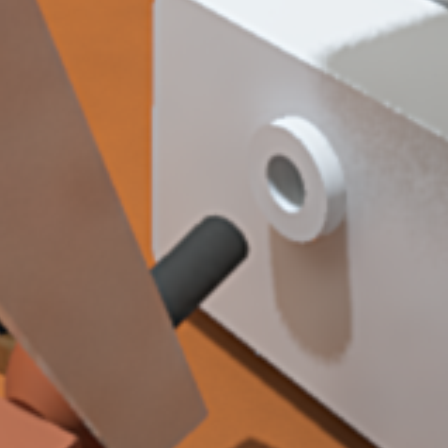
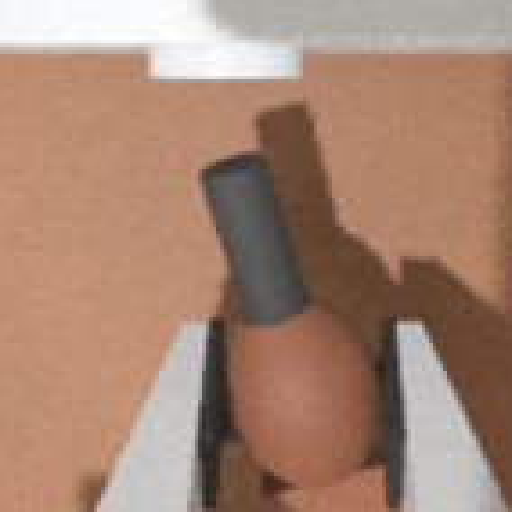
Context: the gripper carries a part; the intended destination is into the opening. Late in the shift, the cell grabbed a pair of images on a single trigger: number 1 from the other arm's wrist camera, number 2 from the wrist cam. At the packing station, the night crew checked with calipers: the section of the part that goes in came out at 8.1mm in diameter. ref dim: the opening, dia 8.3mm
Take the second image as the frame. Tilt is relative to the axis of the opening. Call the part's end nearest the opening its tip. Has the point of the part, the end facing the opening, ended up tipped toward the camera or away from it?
Toward the camera
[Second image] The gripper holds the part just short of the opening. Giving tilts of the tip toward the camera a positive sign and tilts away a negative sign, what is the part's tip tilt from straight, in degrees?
+12°
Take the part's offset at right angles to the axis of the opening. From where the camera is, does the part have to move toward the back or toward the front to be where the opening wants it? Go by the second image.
front
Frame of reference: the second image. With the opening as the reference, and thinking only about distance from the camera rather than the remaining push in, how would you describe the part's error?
Further from the camera than the target
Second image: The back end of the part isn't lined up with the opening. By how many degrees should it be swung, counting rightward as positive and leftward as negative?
-17°
